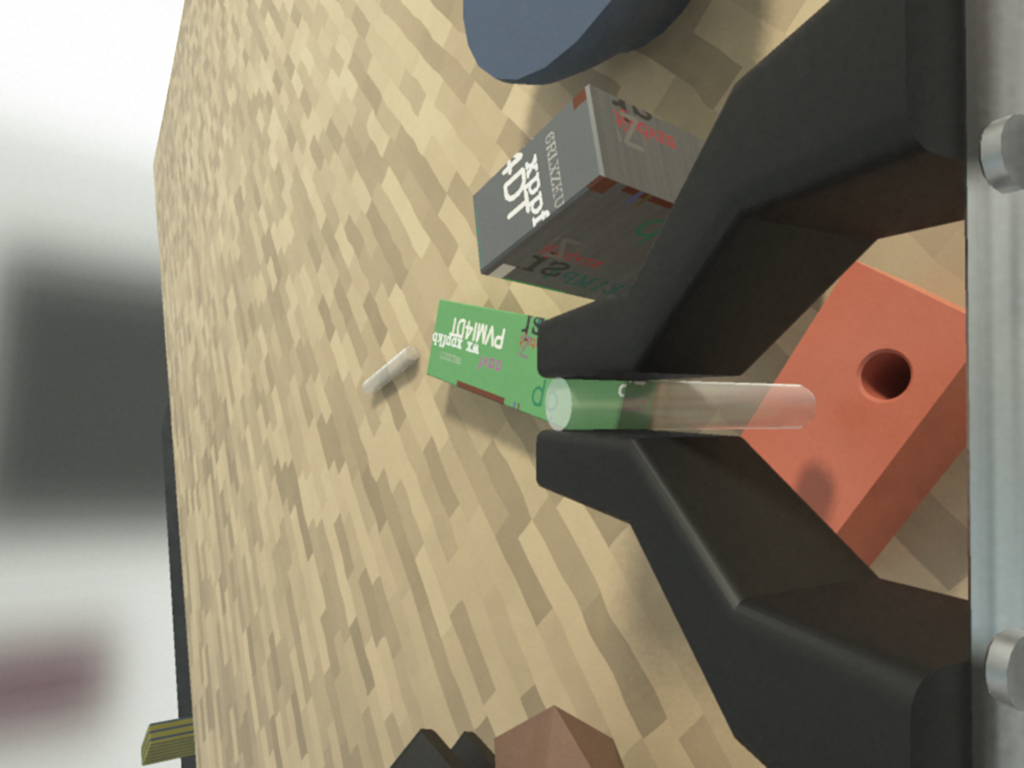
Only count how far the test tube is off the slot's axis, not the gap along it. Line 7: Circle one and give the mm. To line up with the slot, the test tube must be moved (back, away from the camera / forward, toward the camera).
Forward, toward the camera, 9.1 mm

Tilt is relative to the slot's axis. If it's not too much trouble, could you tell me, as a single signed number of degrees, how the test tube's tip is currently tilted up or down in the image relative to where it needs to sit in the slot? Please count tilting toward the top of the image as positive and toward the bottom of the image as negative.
+6°

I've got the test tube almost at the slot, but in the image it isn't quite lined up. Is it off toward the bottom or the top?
bottom

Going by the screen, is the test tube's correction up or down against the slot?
The correction is up on the screen.

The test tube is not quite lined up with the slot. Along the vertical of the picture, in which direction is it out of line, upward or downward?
Downward

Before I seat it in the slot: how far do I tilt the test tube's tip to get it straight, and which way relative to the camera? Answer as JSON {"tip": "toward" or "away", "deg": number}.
{"tip": "away", "deg": 10}

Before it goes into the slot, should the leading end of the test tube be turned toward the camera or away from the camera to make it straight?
away

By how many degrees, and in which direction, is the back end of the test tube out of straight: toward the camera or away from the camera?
10°, away from the camera
